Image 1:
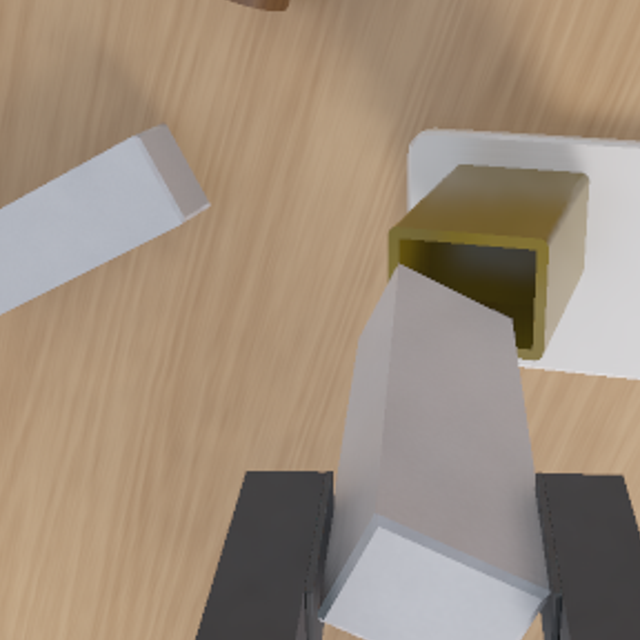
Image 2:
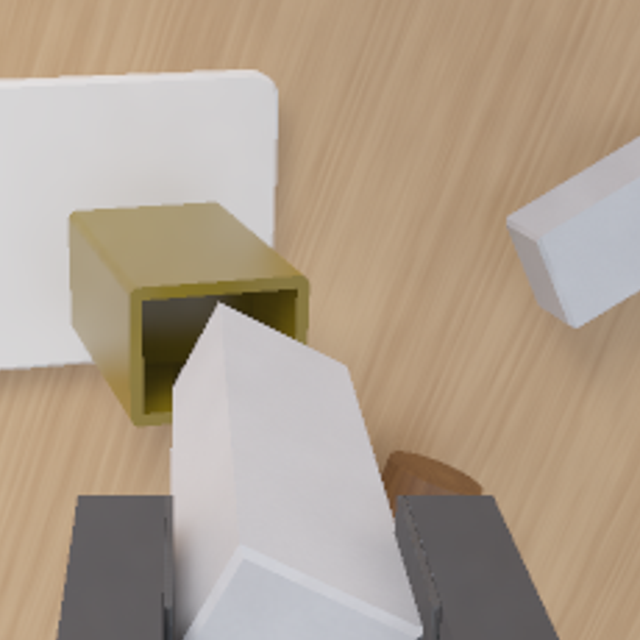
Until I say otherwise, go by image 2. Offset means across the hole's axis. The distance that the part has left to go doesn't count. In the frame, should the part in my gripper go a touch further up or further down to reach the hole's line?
down

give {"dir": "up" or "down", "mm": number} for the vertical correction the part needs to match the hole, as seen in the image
{"dir": "down", "mm": 1.0}

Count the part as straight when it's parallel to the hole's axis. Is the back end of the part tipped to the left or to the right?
left

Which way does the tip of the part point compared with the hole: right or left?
Right

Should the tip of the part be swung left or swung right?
It should be swung left.

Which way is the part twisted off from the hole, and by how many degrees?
Clockwise, 27°

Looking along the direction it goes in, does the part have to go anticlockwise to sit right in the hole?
Yes

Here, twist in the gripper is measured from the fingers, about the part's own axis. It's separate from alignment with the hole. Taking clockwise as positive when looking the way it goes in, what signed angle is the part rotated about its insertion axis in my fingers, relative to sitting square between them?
27°

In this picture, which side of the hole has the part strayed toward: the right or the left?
It has strayed toward the right.
